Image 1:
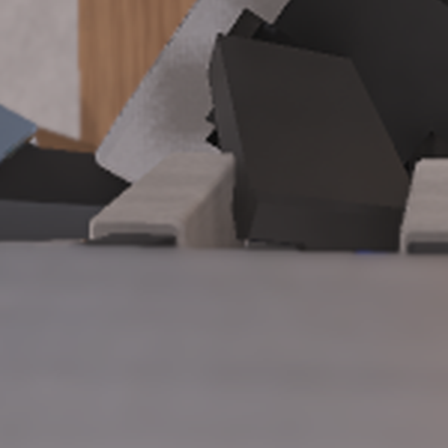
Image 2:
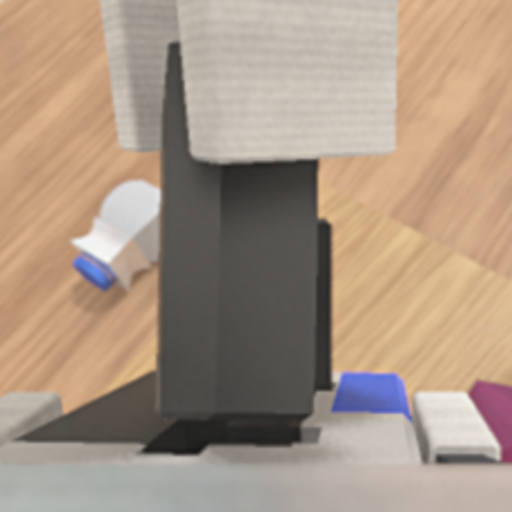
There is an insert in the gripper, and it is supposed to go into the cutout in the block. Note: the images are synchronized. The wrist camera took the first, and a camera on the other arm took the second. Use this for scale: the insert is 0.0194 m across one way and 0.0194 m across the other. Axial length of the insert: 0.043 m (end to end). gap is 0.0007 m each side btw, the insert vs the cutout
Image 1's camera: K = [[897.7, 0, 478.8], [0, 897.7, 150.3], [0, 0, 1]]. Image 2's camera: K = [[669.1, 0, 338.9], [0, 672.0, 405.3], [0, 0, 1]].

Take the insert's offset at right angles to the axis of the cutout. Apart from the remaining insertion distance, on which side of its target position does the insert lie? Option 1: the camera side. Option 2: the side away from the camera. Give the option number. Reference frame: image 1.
1

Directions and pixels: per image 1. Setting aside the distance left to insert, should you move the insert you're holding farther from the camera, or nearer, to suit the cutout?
Farther

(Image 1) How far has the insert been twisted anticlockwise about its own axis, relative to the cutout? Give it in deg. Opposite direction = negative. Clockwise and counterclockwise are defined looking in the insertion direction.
+20

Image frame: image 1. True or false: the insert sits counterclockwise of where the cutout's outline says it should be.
True.

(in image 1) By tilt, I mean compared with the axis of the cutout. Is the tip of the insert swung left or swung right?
It's swung left.

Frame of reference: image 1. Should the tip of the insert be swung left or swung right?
It should be swung right.

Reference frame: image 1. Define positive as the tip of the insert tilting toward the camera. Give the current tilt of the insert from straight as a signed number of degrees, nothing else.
6

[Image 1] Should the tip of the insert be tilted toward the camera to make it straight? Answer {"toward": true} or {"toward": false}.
{"toward": false}
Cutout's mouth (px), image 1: [267, 102]
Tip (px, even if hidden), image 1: [268, 102]
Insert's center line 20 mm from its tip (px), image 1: [288, 172]
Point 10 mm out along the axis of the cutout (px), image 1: [263, 126]
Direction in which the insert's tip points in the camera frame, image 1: [-0.32, -0.49, 0.81]
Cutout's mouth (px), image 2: [240, 433]
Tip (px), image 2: [234, 418]
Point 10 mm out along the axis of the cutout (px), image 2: [238, 357]
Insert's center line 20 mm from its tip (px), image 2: [237, 264]
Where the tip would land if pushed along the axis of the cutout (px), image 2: [234, 433]
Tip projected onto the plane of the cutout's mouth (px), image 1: [269, 98]
